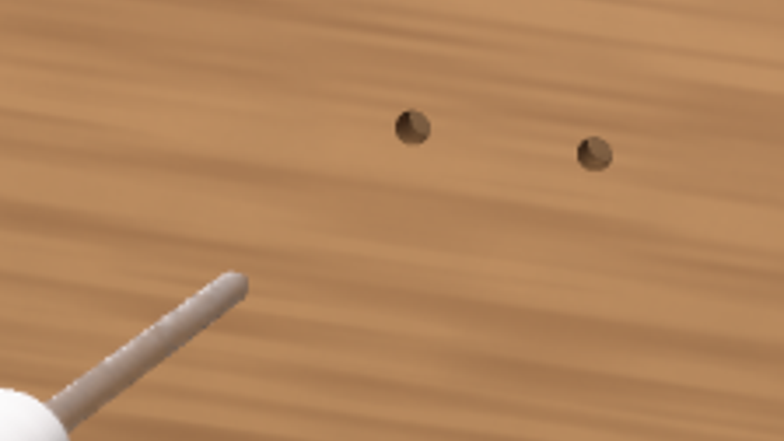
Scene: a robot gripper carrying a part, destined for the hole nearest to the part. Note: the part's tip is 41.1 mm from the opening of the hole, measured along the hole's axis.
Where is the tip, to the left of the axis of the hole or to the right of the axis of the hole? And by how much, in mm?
0.4 mm left
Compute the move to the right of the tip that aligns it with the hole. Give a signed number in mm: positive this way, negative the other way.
+0.4
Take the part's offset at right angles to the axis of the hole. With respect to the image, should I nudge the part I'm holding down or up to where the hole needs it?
up
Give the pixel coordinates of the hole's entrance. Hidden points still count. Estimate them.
(412,128)
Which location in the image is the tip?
(246,277)
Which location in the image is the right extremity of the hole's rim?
(430,128)
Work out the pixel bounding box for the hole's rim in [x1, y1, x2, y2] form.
[395, 110, 430, 145]
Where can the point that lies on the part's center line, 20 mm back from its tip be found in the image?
(137,358)
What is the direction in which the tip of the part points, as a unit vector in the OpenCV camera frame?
[0.07, -0.17, 0.98]
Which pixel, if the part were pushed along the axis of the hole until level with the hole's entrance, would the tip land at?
(407,155)
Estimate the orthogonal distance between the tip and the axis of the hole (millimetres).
2.0
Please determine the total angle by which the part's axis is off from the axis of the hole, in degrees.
0
